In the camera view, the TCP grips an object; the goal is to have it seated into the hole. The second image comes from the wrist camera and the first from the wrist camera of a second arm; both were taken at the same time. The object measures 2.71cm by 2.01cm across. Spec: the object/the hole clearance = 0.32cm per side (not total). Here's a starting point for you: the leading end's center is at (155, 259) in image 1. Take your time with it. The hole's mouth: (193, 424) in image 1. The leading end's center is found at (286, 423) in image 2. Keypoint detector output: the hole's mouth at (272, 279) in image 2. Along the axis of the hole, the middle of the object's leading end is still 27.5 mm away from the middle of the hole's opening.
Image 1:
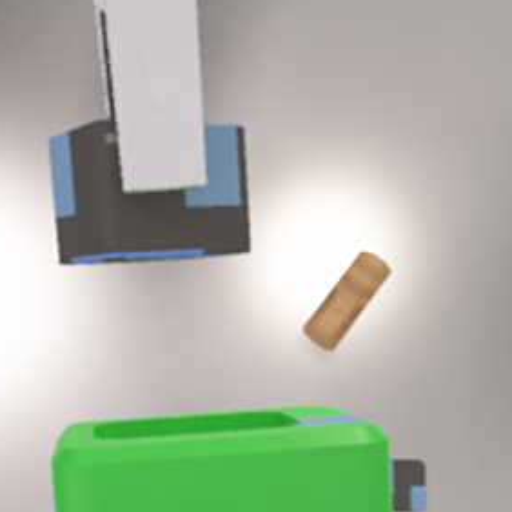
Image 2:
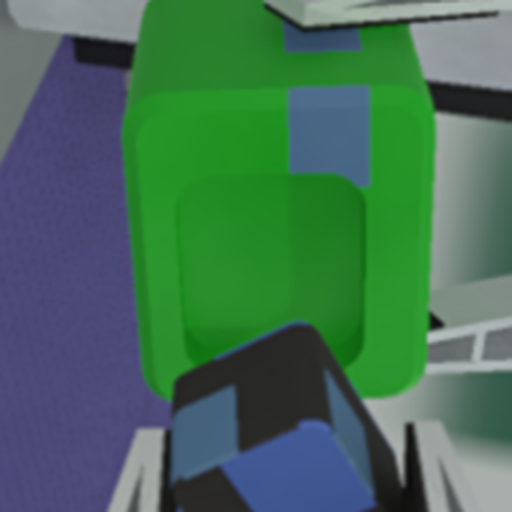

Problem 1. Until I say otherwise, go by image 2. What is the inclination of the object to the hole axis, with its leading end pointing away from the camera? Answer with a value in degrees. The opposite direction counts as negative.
-0.6

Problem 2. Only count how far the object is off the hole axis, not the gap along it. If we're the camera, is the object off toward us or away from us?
away from us

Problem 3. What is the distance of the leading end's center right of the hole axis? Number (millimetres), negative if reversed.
1.1

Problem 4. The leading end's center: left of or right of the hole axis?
Right

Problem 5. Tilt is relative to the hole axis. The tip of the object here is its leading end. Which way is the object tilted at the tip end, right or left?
Left

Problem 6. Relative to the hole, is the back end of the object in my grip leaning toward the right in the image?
Yes

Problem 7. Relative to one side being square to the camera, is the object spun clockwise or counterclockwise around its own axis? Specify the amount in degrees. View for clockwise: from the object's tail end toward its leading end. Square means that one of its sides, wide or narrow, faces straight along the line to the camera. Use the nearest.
23.2 degrees counterclockwise

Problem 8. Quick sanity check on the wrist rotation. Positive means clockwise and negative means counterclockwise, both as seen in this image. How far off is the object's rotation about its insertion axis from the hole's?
-26.7°

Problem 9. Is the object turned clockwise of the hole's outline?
No.

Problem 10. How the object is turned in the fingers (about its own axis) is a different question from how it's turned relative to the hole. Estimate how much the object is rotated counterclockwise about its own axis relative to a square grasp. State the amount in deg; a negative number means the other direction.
26.7
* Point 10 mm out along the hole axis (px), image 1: (190, 364)
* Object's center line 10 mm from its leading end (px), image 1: (150, 197)
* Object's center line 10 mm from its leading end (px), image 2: (291, 474)
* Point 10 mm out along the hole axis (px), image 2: (273, 317)
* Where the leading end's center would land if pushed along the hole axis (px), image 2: (281, 306)
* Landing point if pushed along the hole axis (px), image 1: (166, 427)
